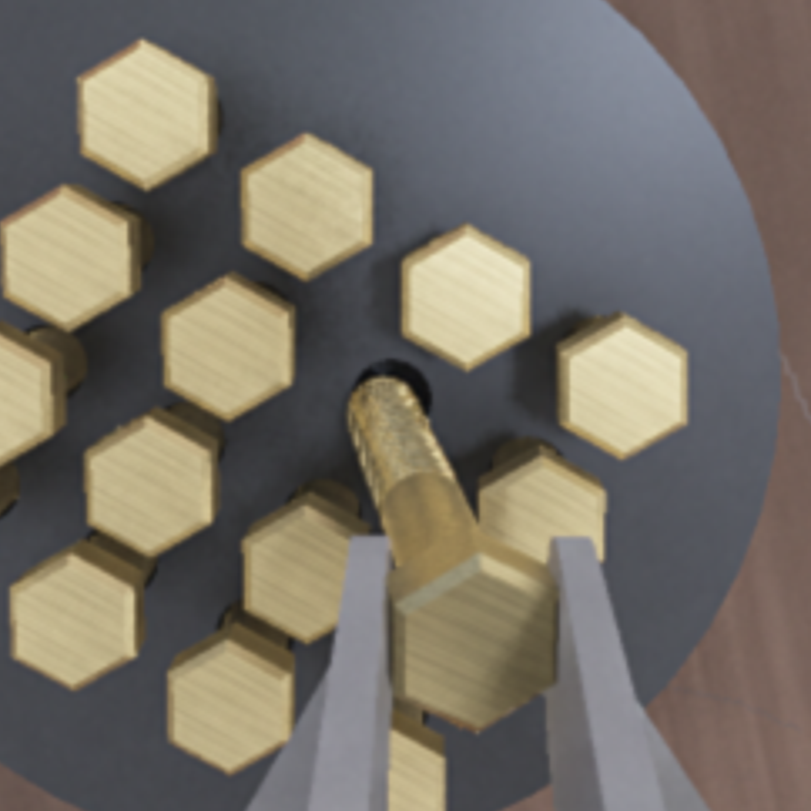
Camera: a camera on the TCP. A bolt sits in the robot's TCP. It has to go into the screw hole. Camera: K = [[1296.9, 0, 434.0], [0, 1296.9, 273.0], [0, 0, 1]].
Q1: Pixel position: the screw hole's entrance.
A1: [391, 398]

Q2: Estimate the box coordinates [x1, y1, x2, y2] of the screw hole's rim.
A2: [351, 359, 431, 438]

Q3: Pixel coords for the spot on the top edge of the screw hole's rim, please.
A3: [391, 359]

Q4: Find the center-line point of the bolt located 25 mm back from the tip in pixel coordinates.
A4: [417, 496]

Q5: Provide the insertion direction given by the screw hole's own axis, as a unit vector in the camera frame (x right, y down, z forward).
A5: [0.00, -0.11, 0.99]

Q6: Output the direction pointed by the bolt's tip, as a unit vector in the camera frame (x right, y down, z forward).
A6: [-0.17, -0.22, 0.96]

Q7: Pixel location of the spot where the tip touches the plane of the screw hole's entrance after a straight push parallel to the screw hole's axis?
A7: [382, 404]

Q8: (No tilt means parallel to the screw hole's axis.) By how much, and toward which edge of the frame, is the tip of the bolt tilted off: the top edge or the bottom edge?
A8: 6.6° toward the top edge

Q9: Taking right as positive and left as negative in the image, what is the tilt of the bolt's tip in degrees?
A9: -9.9°
